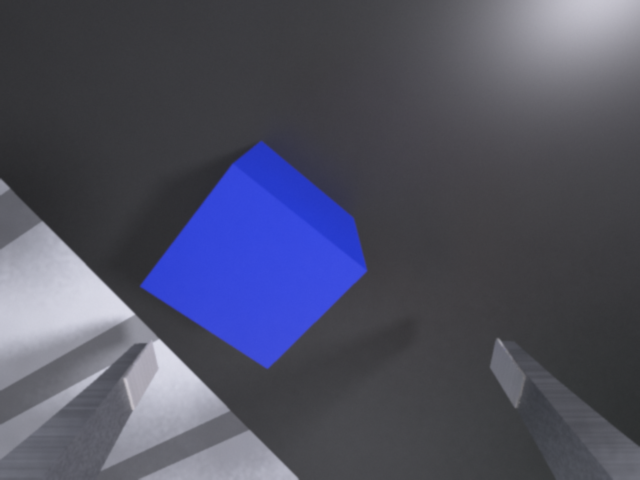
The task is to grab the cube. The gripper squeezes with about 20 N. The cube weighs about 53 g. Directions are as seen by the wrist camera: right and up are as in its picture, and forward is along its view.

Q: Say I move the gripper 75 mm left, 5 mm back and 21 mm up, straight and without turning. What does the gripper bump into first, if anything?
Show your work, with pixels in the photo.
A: Path of the gripper's tip: [323, 353] to [66, 288]
Height above the table: 27 mm to 24 mm
After 56 mm, a finger hits the cube at [315, 319].
Answer: The cube
